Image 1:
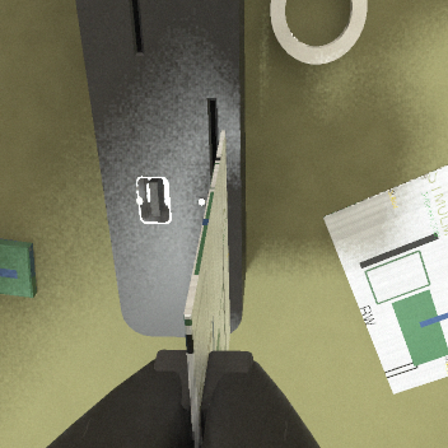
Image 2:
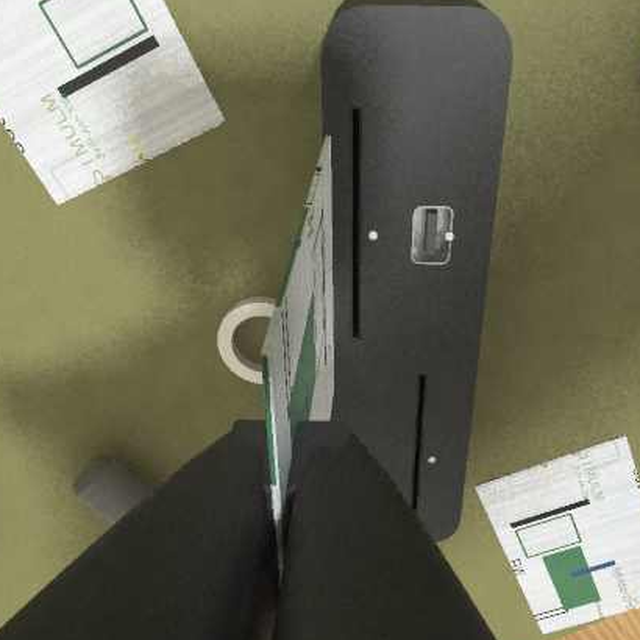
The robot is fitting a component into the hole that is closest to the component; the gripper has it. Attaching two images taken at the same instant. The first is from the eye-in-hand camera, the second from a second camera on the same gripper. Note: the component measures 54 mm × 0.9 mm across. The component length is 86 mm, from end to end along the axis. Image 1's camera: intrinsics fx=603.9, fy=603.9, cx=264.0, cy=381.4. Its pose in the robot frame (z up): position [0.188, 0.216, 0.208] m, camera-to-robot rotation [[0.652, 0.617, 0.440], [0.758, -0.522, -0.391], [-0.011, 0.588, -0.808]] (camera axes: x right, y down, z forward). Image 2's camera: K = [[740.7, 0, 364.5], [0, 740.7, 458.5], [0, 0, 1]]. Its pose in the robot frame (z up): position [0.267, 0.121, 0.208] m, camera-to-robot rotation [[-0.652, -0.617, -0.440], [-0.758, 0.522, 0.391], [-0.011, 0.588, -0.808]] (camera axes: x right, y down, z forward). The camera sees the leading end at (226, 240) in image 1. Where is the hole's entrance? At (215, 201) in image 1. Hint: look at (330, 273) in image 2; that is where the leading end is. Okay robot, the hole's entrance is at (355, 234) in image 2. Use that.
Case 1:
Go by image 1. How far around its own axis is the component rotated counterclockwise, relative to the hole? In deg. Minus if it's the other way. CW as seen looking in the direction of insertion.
0
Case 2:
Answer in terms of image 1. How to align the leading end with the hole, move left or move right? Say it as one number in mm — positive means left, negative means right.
4.7
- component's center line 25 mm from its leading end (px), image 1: (221, 285)
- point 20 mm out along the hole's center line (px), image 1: (210, 227)
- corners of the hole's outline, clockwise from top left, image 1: (209, 104), (214, 104), (221, 282), (216, 282)
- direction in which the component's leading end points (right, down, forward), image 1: [-0.01, -0.59, 0.81]
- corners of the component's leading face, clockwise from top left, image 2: (326, 143), (331, 143), (334, 380), (330, 380)
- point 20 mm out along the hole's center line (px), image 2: (353, 266)
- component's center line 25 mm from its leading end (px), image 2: (321, 327)
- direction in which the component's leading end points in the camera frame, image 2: [0.03, -0.59, 0.81]
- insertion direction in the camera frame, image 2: [0.01, -0.59, 0.81]
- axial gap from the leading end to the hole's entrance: 26.3 mm
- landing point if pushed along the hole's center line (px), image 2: (336, 230)
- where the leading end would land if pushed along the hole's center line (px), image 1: (231, 204)
